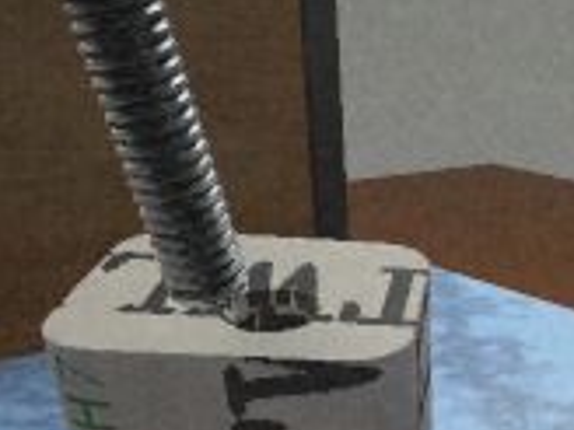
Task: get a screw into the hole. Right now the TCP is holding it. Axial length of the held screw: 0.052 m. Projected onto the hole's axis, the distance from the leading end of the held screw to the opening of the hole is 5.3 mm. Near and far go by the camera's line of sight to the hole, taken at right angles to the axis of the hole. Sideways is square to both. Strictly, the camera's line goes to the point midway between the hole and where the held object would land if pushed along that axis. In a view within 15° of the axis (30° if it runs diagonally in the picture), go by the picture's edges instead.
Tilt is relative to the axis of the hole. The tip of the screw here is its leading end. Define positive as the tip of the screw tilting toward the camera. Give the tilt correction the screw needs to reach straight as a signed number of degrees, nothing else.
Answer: 4
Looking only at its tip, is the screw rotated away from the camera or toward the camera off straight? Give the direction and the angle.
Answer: Away from the camera, 4°
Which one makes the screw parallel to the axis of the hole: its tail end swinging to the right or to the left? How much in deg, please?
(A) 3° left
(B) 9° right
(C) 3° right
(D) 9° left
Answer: B
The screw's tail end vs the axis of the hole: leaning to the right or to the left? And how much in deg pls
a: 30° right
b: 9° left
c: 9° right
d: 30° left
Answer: b
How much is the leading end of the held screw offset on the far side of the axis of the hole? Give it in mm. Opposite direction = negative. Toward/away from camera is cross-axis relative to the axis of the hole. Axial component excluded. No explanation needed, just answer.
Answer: -5.1
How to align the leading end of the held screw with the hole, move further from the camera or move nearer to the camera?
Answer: Further
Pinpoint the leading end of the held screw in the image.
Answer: (210, 288)
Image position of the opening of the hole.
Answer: (270, 309)
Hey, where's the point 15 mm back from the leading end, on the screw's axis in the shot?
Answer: (162, 147)
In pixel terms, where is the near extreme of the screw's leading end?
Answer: (212, 306)
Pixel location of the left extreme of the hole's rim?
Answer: (231, 312)
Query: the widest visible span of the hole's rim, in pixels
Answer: 78
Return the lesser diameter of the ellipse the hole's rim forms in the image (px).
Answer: 32
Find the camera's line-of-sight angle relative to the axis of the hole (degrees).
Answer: 64
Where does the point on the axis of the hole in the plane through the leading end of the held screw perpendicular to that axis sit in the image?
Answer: (265, 265)
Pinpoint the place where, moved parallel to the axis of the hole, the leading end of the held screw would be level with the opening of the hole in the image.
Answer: (217, 334)
